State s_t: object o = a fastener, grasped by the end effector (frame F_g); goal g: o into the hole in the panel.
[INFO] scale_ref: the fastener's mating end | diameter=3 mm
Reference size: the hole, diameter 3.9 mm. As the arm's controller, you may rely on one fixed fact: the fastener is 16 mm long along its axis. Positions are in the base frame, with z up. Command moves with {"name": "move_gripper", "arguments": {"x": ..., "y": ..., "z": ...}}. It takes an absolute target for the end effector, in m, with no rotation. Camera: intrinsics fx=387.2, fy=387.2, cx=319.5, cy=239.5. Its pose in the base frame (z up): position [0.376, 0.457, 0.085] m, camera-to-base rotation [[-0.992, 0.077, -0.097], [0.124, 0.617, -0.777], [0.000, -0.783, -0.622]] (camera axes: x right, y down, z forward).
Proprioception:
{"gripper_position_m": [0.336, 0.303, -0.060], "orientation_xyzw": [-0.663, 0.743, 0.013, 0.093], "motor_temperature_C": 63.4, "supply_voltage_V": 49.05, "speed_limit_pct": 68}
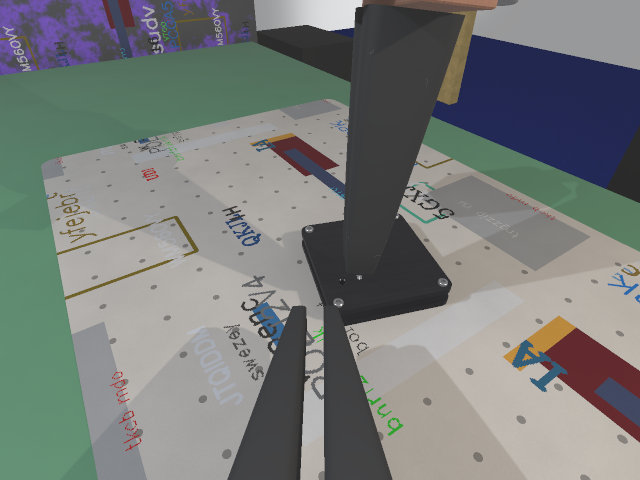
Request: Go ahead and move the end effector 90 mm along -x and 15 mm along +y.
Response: {"name": "move_gripper", "arguments": {"x": 0.246, "y": 0.318, "z": -0.060}}
